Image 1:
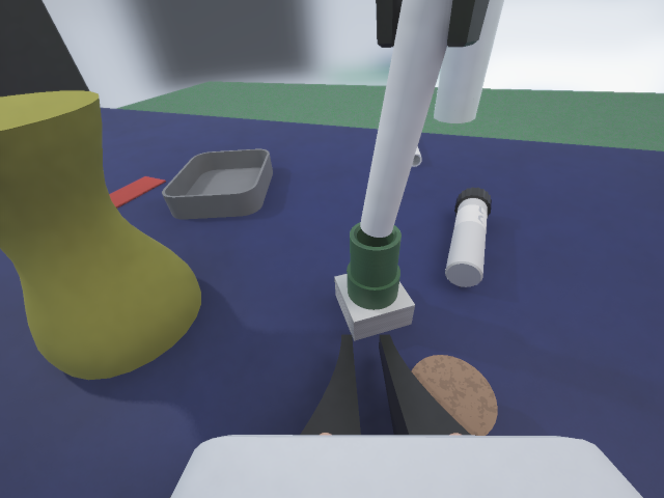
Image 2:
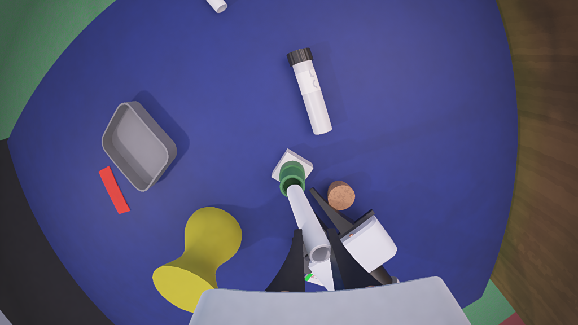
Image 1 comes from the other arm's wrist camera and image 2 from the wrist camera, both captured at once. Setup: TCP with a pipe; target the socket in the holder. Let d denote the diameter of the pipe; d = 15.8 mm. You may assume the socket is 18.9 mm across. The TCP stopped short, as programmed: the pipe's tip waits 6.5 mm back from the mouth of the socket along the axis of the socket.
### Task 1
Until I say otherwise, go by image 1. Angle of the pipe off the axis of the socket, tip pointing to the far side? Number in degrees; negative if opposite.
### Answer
5
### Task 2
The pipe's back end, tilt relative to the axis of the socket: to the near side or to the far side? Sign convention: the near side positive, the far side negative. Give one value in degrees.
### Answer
5
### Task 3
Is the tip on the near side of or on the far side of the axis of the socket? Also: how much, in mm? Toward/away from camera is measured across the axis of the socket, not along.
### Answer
3 mm to the near side
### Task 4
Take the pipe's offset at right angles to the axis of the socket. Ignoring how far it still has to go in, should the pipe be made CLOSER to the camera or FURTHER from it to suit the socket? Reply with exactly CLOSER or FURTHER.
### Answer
FURTHER
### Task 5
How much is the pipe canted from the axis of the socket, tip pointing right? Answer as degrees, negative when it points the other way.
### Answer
-8
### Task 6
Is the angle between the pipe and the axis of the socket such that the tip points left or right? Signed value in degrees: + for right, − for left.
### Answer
-8
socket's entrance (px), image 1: (375, 233)
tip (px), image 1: (376, 226)
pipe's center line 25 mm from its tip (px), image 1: (387, 182)
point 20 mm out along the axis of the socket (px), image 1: (376, 199)
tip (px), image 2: (294, 191)
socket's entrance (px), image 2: (292, 187)
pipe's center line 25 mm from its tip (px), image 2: (299, 203)
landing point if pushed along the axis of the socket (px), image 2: (294, 189)
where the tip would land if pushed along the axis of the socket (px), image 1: (375, 237)
